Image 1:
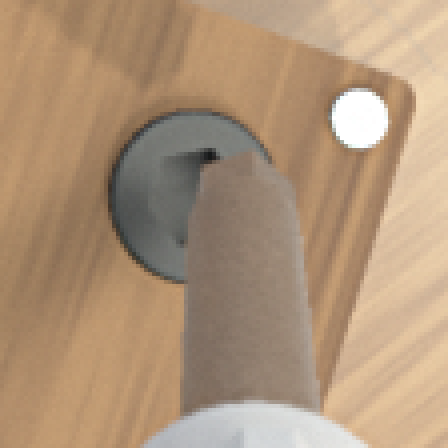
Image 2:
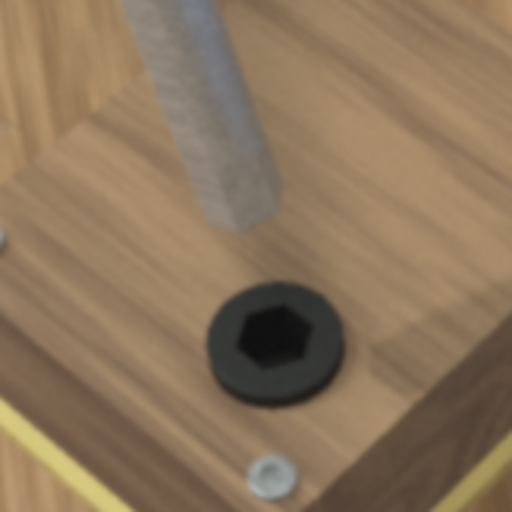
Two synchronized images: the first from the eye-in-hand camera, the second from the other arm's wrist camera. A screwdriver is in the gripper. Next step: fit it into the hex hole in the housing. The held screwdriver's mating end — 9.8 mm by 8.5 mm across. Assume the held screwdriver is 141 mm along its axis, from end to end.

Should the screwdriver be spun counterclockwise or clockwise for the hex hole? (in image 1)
Clockwise

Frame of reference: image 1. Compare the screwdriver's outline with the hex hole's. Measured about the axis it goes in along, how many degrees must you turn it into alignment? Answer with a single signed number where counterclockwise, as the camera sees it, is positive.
-8 degrees

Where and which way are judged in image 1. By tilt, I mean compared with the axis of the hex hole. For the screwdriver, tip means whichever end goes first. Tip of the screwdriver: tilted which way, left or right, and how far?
7° to the right

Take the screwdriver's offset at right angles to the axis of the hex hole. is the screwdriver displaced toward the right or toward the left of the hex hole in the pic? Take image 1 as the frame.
toward the right

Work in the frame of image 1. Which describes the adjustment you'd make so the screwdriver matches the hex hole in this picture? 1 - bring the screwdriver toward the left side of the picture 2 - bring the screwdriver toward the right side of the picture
1

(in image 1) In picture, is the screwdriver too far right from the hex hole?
Yes

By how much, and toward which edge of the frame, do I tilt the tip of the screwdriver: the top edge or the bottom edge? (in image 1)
15° toward the bottom edge
